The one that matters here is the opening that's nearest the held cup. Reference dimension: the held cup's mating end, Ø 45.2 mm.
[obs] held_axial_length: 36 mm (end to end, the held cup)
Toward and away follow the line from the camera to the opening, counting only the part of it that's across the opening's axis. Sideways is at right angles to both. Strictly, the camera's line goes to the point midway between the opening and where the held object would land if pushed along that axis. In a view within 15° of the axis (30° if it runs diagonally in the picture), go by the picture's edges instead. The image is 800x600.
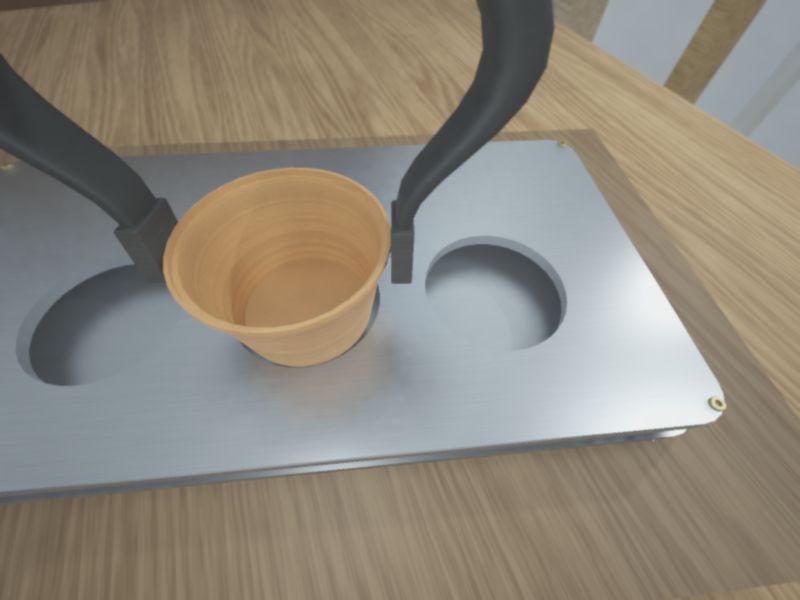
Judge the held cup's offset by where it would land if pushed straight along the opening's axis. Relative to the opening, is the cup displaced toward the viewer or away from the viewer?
Toward the viewer
